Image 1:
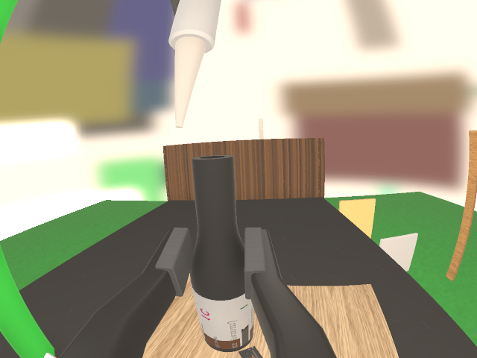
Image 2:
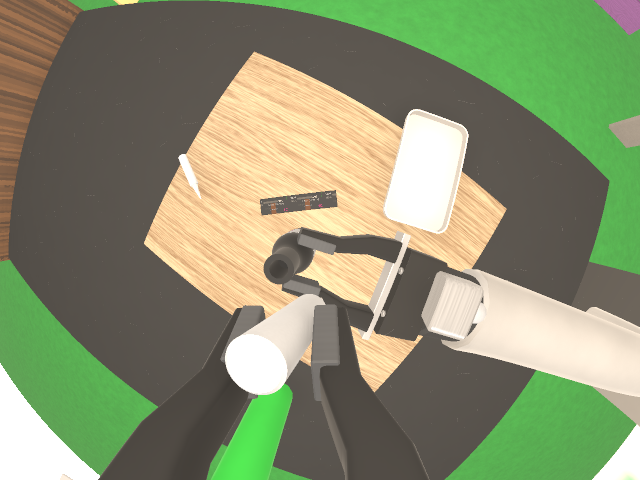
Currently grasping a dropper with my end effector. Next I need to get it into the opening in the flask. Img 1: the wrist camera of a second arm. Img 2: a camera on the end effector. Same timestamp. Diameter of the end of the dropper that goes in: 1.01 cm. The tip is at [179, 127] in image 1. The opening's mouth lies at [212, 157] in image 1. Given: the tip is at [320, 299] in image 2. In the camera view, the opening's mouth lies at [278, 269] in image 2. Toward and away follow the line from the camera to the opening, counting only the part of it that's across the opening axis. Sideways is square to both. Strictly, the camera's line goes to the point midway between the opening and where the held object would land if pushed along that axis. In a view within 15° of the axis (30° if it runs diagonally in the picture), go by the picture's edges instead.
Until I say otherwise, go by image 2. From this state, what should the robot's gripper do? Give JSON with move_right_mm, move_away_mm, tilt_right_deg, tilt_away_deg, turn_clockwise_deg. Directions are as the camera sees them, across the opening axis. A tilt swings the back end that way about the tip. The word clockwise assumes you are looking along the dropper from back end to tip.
{"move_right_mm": -27.4, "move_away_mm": -2.7, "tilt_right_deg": 10, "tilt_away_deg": 5, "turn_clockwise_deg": 0}
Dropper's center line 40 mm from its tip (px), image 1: [196, 18]
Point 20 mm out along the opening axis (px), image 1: [210, 108]
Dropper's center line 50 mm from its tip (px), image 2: [297, 324]
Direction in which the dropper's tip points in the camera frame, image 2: [0.17, 0.04, 0.99]
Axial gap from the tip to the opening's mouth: 11.4 mm
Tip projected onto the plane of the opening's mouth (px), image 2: [321, 293]
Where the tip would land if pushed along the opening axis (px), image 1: [181, 166]
